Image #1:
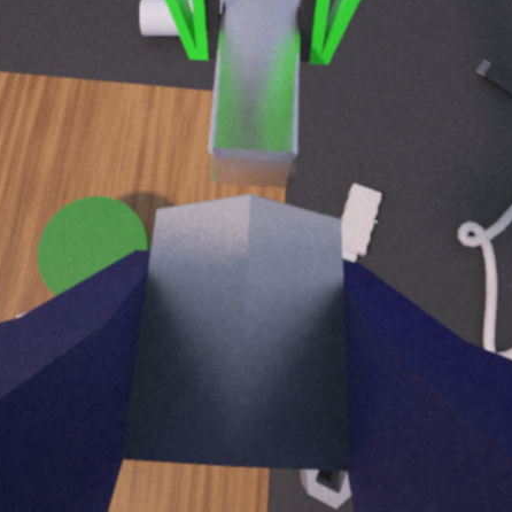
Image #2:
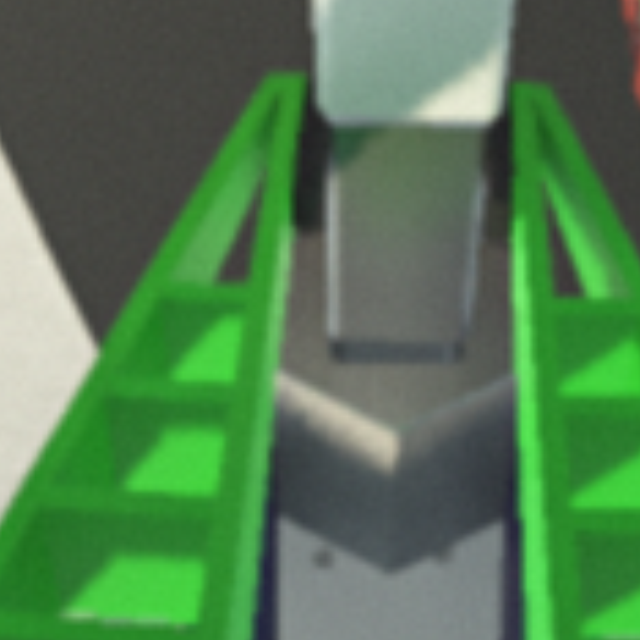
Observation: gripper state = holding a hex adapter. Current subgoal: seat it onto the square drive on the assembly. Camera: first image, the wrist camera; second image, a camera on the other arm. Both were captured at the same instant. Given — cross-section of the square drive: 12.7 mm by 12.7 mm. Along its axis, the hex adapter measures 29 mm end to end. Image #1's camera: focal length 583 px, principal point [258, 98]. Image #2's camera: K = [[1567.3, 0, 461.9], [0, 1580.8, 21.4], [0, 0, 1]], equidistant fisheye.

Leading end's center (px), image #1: [248, 230]
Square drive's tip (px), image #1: [252, 173]
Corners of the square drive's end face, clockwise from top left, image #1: [214, 156], [291, 161], [285, 187], [216, 184]
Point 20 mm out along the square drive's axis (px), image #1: [244, 315]
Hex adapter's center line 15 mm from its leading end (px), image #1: [242, 339]
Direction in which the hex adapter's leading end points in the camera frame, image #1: [0.04, -0.85, 0.52]
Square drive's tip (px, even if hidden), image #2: [399, 289]
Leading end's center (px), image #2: [396, 309]
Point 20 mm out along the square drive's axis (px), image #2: [394, 400]
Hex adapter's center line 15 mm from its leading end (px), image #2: [393, 394]
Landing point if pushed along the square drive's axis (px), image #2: [398, 263]
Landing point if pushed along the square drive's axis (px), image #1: [251, 180]

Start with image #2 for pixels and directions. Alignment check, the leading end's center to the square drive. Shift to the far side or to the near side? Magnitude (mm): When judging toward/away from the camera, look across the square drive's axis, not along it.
3.1 mm to the near side

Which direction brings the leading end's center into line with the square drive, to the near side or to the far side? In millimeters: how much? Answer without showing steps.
3.1 mm to the near side

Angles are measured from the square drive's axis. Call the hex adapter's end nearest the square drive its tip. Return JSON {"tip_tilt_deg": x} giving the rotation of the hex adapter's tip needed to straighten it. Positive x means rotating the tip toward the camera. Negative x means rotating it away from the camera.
{"tip_tilt_deg": 2}

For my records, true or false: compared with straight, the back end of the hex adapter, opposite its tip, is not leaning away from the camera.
True

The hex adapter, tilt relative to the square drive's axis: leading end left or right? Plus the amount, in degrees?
0°

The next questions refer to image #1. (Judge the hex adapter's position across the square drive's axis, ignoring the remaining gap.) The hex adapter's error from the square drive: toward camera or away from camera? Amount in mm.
Away from camera, 3.1 mm.

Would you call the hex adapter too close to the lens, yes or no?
No
